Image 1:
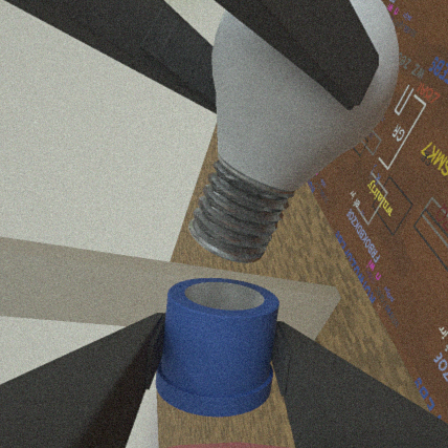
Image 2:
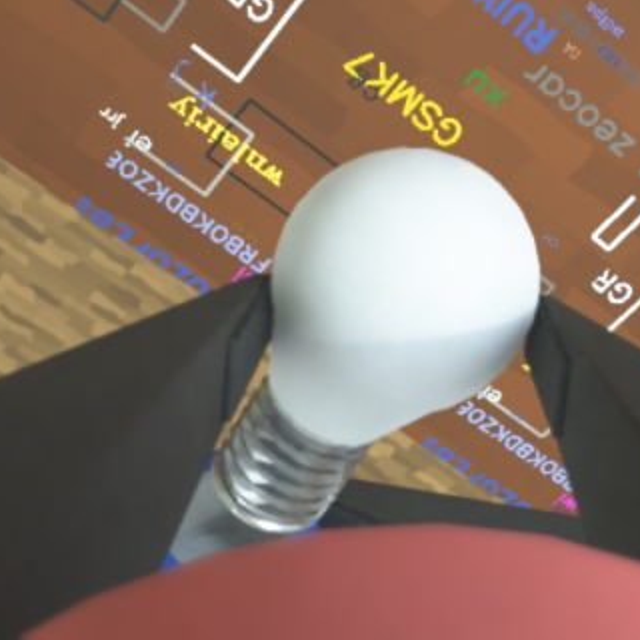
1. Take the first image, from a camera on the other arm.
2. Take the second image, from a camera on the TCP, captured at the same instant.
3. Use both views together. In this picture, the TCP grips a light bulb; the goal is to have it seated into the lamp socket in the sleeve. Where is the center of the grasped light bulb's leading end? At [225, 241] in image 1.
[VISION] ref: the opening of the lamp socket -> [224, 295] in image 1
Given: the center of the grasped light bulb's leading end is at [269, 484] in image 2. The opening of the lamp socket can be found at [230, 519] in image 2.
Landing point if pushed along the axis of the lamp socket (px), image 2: [256, 543]
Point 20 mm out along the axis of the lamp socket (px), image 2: [241, 461]
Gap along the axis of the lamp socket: 20.8 mm
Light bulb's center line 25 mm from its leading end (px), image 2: [328, 397]
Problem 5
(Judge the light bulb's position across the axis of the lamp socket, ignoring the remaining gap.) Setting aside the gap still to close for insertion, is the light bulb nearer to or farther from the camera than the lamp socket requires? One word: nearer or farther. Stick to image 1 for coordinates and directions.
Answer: nearer
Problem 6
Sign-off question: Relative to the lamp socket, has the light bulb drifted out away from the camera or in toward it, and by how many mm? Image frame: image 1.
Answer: In toward the camera, 8.2 mm
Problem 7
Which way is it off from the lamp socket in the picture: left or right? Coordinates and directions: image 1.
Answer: Left
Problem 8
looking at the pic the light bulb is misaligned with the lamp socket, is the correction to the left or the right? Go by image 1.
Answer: to the right
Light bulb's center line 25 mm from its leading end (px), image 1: [257, 171]
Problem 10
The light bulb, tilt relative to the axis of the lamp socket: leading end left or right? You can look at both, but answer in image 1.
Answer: Left
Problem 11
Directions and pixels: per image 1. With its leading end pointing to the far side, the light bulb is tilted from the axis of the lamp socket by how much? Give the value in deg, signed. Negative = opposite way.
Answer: 12
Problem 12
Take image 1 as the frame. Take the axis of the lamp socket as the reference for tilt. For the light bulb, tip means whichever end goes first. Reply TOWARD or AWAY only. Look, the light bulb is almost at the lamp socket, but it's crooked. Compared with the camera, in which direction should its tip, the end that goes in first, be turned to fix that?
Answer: TOWARD
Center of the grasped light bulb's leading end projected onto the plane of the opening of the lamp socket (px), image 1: [218, 303]
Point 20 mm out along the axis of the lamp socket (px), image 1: [231, 238]
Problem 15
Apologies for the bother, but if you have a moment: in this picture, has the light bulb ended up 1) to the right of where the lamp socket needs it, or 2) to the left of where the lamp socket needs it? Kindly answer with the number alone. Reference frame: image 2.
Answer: 1
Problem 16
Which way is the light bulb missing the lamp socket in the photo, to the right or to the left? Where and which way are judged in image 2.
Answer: It's missing it to the right.
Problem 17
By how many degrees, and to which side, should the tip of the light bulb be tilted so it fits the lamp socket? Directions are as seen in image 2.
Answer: 18° to the right
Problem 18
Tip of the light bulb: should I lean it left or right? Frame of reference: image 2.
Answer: Right.
